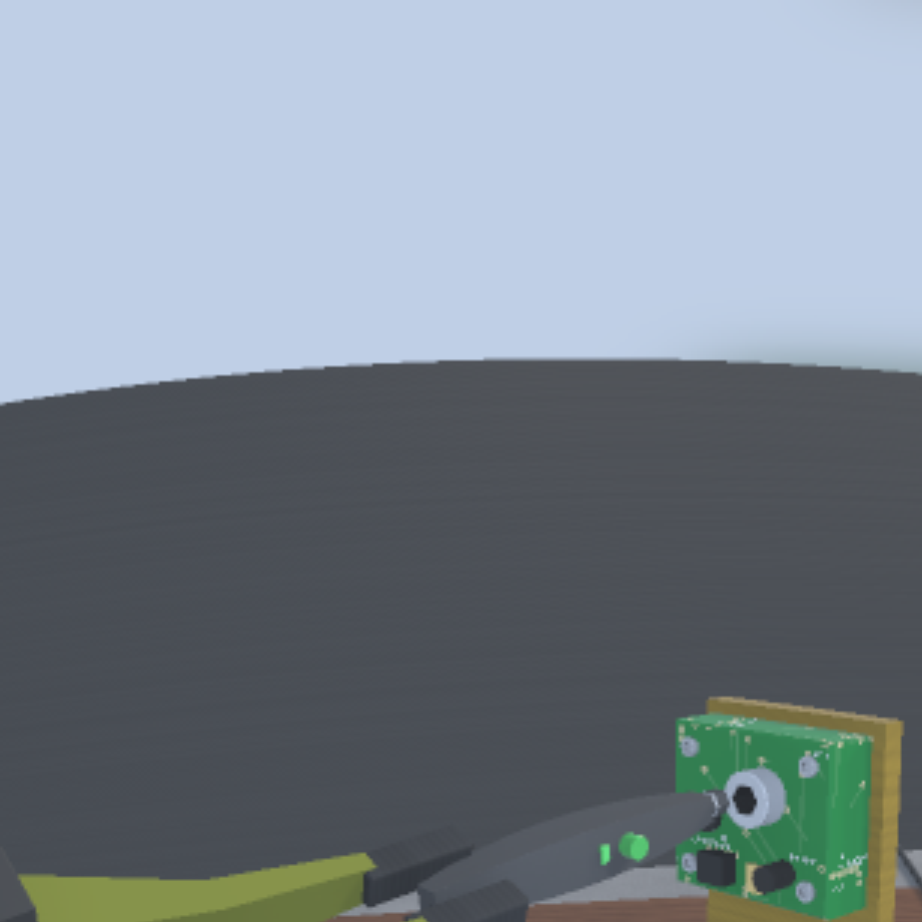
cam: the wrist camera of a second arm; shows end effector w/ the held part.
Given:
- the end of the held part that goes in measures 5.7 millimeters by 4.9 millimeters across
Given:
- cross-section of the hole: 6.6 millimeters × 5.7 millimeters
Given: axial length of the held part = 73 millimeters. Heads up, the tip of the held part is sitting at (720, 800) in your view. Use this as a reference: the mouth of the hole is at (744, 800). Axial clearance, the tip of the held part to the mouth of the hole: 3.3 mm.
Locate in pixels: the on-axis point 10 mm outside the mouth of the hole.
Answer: (711, 807)
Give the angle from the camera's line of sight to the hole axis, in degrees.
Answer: 43°
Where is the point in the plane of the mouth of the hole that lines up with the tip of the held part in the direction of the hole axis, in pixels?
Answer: (731, 798)
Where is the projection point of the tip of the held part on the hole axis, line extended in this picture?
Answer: (733, 802)
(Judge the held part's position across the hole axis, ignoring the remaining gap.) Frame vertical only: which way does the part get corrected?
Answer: Toward the bottom
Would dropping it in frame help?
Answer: Yes
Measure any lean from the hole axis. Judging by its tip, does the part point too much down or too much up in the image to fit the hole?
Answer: up
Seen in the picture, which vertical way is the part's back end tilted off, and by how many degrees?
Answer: Down, 4°
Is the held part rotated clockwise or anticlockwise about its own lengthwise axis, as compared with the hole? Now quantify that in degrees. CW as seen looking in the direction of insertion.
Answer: Unclear from this view: probably between 19° clockwise and 16° anticlockwise. A closer look or another angle would help.
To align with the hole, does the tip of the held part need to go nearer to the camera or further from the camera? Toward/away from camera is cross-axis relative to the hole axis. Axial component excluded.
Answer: Nearer
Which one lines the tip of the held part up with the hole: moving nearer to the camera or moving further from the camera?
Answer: Nearer
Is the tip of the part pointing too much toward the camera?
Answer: Yes
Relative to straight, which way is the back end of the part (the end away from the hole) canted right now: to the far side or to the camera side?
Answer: Far side
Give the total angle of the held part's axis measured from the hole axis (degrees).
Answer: 6°
